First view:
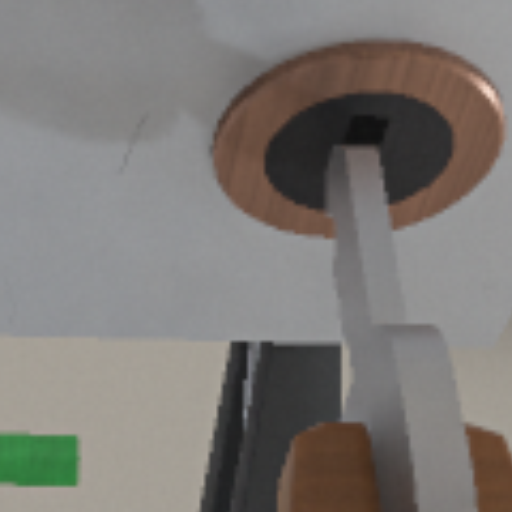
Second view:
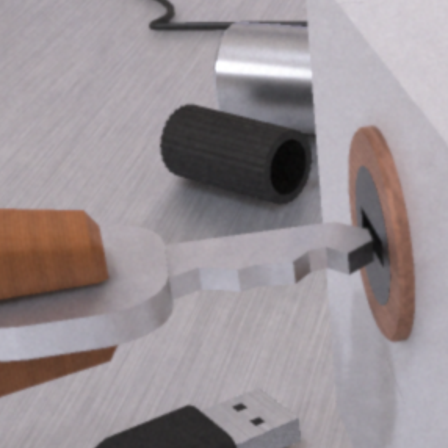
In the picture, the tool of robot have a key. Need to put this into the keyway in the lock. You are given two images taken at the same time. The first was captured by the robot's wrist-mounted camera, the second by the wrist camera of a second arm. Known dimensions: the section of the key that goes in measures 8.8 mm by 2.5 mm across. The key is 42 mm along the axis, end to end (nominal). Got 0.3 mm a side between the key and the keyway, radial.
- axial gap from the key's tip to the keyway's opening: 0.3 mm
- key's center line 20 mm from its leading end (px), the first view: [377, 363]
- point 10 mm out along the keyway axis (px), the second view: [277, 249]
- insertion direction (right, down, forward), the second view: [0.95, -0.16, 0.27]
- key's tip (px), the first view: [345, 157]
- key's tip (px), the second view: [370, 245]
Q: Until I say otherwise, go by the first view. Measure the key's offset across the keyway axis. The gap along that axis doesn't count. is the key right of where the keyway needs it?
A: no
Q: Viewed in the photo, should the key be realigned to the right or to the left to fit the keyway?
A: Right
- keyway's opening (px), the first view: [358, 154]
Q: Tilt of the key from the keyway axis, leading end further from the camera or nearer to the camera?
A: further
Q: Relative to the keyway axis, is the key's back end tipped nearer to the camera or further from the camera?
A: nearer
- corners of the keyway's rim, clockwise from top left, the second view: [361, 205], [382, 242], [384, 268], [362, 230]
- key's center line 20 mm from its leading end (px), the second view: [177, 272]
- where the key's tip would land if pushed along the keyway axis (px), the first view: [345, 155]
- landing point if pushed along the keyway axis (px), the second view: [373, 244]
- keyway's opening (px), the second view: [372, 236]
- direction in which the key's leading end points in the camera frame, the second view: [0.97, -0.16, 0.21]
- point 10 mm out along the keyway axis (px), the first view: [375, 257]
